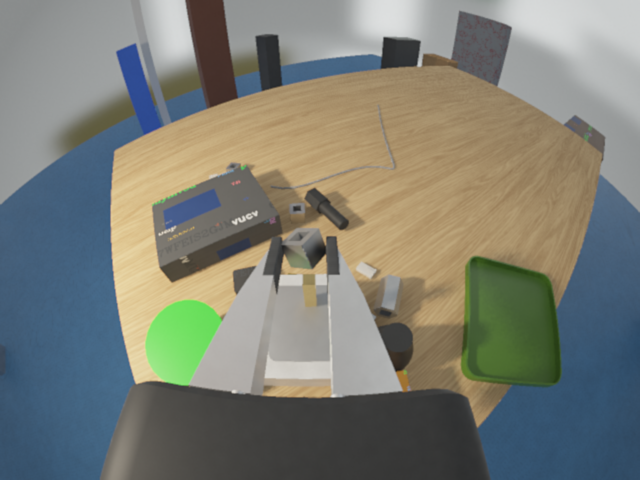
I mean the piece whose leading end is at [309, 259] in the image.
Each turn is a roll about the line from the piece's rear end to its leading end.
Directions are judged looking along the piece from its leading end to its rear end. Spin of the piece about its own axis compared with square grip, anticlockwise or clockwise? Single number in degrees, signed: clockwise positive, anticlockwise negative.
-34
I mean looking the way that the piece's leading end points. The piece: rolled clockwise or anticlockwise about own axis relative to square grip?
Clockwise
